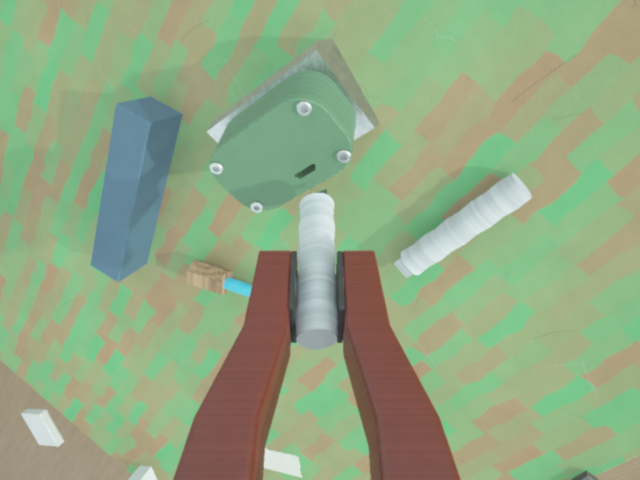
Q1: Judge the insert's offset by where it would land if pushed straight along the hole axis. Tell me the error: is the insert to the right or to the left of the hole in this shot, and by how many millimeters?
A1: To the right, 6 millimeters
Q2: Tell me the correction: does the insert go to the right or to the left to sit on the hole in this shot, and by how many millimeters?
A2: To the left, 6 millimeters
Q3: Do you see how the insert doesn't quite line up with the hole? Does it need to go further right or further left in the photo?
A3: It needs to go further left.
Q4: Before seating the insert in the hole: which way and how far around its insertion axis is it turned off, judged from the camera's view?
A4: clockwise 11°
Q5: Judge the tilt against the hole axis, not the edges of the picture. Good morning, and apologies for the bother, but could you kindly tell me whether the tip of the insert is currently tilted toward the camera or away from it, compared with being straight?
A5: Toward
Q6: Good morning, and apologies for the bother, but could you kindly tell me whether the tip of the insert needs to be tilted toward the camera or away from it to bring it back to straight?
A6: Away
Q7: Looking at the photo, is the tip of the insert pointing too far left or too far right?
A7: It's pointing too far left.
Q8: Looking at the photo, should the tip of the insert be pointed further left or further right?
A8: It should be pointed further right.
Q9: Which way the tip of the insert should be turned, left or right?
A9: It should be turned to the right.
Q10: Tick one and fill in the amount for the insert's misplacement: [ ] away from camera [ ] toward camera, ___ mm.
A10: Away from camera, 4 mm
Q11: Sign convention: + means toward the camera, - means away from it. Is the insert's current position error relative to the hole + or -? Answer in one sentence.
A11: The error is -.
